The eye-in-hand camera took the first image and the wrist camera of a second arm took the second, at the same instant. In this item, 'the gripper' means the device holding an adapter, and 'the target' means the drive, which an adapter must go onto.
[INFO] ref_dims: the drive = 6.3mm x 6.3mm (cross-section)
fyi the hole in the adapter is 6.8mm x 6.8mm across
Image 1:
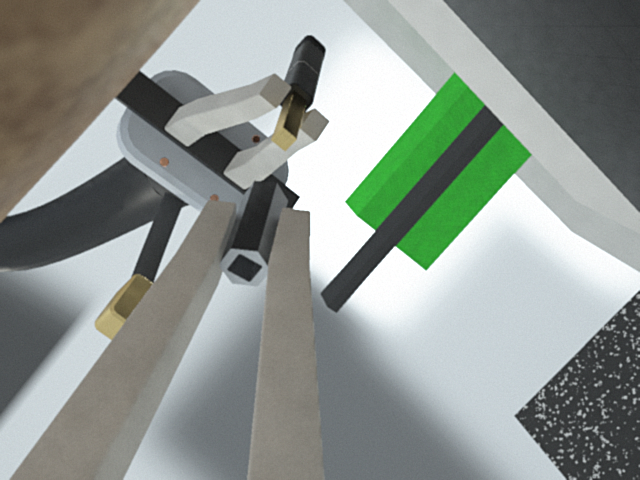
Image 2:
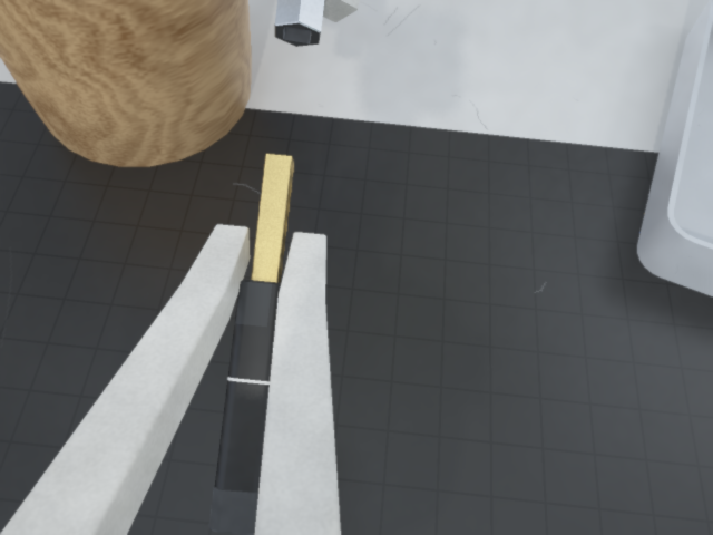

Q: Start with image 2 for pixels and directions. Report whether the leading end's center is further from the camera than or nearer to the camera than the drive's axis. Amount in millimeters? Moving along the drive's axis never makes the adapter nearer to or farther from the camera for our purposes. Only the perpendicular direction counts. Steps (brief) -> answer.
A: Image 2: leading end at [297, 35], drive at [280, 158]
Image 1: leading end at [265, 197], drive at [283, 139]
Let g be the gap along the axis, d the offset away from image 2's camera, and s the offset to the right in image 2
s ≈ 0.6 mm
In image 2 it looks 30.5 mm out along the axis: 0.96 g - 0.28 d = 30.5
In image 1 it looks 17.4 mm out along the axis: 0.48 g - 0.84 d + 0.24 s = 17.4
Solving: g = 30.9 mm, d = -2.9 mm
=> 2.9 mm nearer
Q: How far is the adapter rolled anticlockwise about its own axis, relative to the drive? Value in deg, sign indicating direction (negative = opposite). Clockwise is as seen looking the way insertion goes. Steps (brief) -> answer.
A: Across its leading end, its midline runs from [274, 31] to [319, 38]
Matched to the drive, that would run from [274, 33] to [319, 37]
So it's rolled about 8° anticlockwise
=> 8
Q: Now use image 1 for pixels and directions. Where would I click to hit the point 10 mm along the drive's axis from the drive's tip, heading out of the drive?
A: [279, 154]
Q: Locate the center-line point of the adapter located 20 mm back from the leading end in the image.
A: [253, 239]
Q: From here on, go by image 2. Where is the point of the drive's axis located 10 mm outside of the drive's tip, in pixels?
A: [284, 119]
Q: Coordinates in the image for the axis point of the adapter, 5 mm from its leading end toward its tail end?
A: [299, 16]
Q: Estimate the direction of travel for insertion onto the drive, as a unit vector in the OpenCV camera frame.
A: [-0.10, 0.99, -0.13]
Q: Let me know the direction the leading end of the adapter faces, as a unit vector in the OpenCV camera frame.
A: [-0.10, 0.99, -0.13]
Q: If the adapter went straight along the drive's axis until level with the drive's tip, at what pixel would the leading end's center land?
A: [283, 156]
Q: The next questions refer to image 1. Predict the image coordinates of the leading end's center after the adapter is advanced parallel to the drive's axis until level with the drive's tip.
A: [281, 146]
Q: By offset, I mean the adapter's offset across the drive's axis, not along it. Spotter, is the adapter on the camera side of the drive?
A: No
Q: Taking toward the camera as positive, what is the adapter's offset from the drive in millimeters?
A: -2.9 mm
